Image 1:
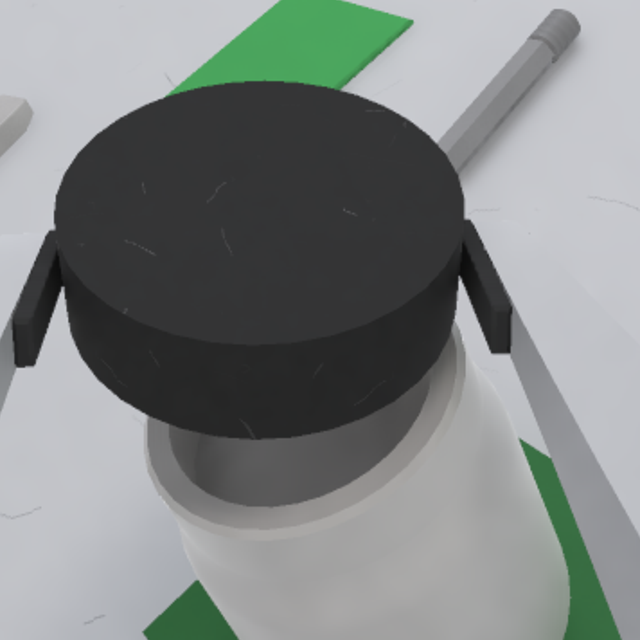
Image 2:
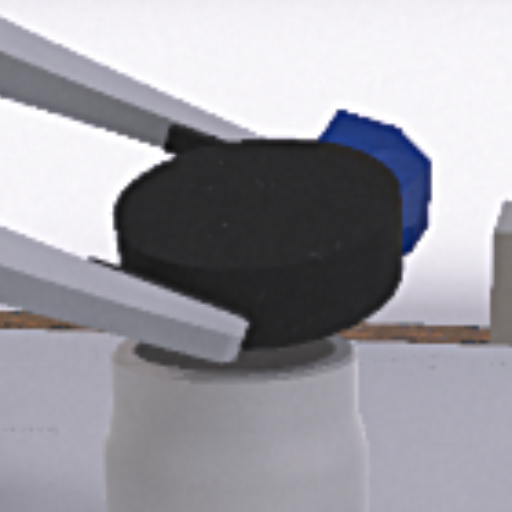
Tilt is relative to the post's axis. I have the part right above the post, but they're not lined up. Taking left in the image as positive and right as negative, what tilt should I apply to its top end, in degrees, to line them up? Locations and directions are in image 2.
-4°
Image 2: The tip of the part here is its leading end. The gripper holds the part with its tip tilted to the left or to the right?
The tip is tilted to the right.
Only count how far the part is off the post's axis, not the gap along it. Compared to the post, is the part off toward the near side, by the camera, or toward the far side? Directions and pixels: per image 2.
Toward the near side, 1.3 mm.
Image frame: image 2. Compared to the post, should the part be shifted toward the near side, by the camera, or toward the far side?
Toward the far side, 1.3 mm.
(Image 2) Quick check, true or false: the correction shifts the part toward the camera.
False
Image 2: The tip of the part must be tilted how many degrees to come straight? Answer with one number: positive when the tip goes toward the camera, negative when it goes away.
+19°
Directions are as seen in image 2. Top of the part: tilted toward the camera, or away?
Toward
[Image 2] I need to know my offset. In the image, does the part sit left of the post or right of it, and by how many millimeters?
Right of it, 5.2 mm
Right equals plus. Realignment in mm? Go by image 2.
-5.2 mm
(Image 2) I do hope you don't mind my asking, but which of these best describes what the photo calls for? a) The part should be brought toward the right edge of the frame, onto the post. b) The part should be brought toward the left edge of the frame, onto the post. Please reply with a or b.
b
